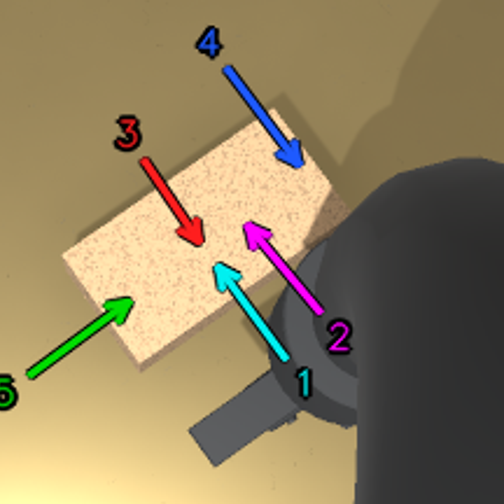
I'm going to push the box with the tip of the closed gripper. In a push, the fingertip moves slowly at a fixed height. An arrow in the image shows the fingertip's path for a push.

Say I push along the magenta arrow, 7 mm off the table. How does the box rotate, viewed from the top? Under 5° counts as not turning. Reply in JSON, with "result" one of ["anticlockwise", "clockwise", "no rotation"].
{"result": "anticlockwise"}
